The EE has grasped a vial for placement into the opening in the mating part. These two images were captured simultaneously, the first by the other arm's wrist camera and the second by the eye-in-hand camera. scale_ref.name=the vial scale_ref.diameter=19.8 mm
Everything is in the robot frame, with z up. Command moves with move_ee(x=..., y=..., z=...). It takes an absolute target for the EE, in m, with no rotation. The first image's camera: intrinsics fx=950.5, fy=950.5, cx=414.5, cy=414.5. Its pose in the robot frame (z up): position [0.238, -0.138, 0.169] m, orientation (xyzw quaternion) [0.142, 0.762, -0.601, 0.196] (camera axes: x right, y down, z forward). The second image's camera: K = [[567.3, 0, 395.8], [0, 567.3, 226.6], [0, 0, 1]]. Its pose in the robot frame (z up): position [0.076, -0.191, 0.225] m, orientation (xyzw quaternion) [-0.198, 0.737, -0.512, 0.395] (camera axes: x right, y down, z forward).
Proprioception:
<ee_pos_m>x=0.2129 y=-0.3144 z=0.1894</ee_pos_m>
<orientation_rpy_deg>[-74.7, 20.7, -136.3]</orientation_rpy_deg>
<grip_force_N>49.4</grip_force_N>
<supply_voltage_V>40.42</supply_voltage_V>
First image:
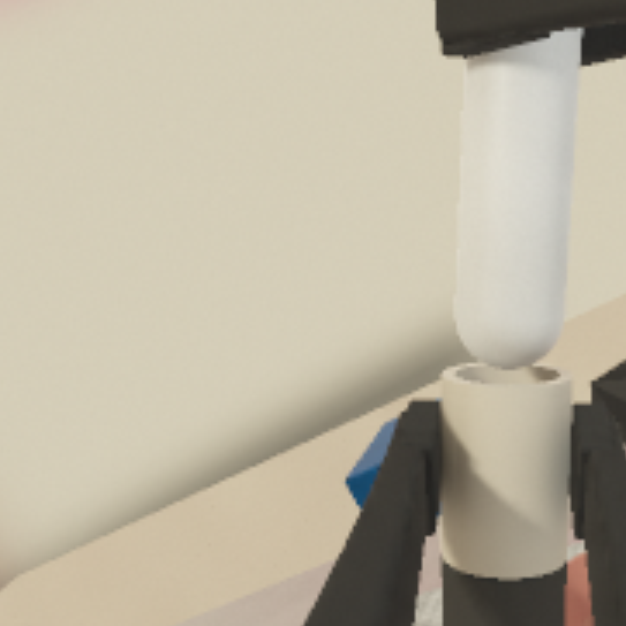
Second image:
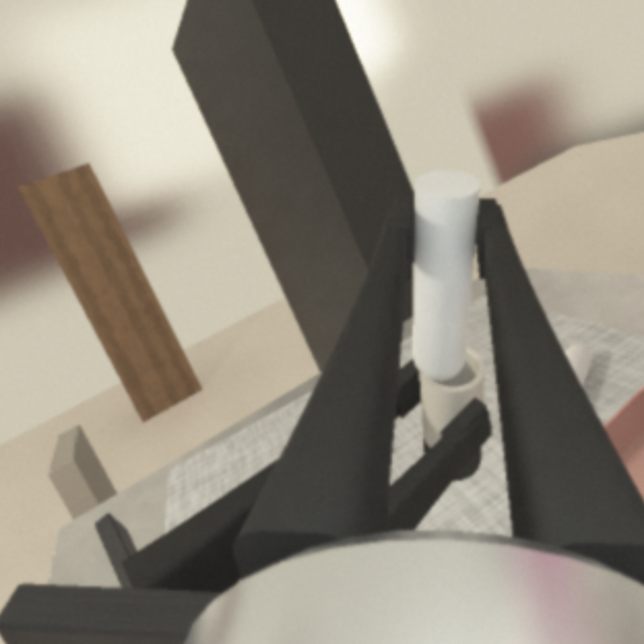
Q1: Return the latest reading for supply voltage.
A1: 40.42 V
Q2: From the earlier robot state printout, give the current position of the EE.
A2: x=0.2129 y=-0.3144 z=0.1894
